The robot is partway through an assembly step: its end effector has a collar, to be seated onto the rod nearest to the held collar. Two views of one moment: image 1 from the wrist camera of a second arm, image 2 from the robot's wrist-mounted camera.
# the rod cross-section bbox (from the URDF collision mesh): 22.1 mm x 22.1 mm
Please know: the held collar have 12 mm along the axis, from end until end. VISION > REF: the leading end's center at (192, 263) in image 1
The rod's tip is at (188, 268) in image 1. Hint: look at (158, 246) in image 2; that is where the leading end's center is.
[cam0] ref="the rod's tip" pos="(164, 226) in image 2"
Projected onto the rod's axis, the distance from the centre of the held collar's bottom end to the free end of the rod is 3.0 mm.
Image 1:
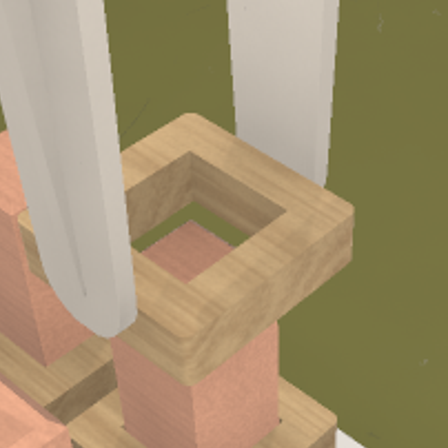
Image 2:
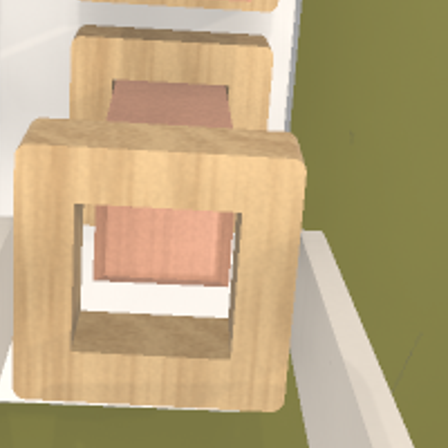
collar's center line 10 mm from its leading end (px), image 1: (188, 220)
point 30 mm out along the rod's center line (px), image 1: (175, 127)
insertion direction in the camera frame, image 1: [-0.03, 0.71, 0.70]
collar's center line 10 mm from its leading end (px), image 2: (155, 278)
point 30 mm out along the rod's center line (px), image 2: (160, 325)
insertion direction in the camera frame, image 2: [-0.02, -0.25, 0.97]
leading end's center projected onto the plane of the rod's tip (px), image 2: (158, 238)
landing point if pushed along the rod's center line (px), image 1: (193, 276)

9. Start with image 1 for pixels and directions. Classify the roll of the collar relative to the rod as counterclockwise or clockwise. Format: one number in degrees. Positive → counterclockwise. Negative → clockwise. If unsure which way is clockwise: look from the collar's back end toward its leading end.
0

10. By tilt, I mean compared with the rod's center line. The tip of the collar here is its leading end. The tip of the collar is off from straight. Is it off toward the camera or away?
away

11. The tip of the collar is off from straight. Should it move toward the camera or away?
toward

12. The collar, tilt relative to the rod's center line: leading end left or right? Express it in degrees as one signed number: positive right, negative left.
0

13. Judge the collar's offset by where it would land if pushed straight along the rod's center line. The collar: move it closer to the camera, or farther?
Farther

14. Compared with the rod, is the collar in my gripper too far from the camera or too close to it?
It's too close to the camera.
